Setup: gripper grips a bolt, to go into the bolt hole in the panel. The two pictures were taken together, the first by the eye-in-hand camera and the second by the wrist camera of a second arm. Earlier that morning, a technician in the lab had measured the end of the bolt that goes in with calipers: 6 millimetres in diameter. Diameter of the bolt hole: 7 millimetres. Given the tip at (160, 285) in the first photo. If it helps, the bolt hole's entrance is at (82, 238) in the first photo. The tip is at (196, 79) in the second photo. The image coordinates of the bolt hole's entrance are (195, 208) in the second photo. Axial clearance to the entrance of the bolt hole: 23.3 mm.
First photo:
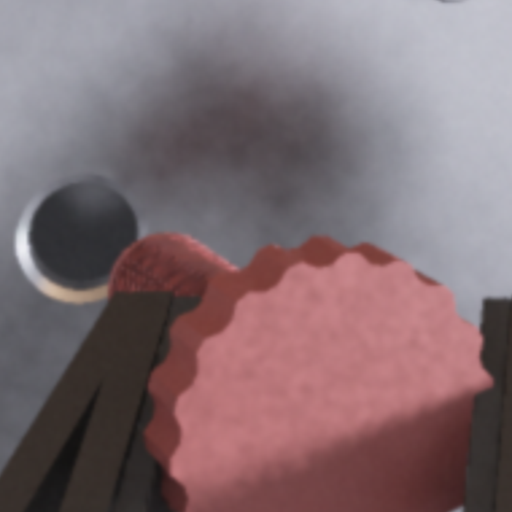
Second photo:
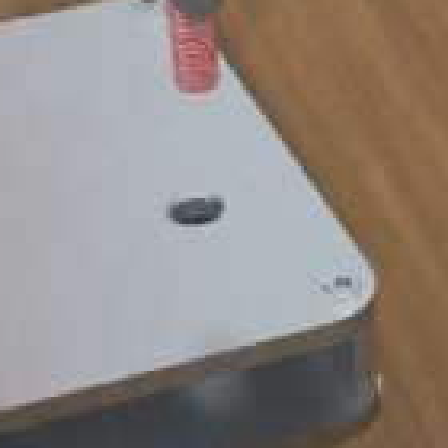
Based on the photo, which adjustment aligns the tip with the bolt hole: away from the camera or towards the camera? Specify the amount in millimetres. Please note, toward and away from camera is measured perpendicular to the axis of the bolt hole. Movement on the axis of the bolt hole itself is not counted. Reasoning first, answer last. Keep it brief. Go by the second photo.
Tip at (196, 79), bolt hole at (195, 208)
Gap along the axis ≈ 23.3 mm
Pushed straight in, it lands at (211, 227)
Its miss has a component of 20.0 px towards the camera
Scale that way ≈ 4.07 px/mm
Offset = 20.0 / 4.07 = 4.9 mm
So: away, 4.9 mm

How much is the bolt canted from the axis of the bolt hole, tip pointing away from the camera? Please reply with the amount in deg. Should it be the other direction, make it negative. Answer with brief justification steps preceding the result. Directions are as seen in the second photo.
If it were straight, the bolt would be seen about 59° from end-on
It's seen about 44° from end-on
Its rear end leans 59 - 44 = 15° towards the camera, so its tip points away from the camera
So: 15
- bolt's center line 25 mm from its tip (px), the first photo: (315, 407)
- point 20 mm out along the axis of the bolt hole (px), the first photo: (67, 308)
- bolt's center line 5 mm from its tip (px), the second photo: (194, 52)
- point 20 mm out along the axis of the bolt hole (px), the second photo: (182, 83)
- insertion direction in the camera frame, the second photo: [0.00, 0.77, 0.64]
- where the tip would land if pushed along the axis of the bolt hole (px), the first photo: (162, 207)
